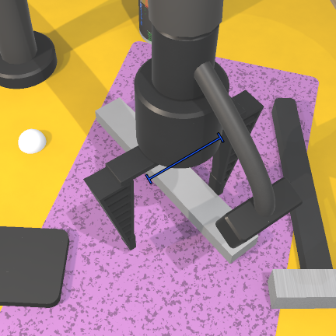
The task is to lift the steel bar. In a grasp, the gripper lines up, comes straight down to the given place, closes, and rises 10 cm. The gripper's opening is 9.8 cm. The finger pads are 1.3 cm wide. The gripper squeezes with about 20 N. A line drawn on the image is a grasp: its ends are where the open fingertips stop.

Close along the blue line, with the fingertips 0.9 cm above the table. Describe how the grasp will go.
It's held firmly, and lifts cleanly.
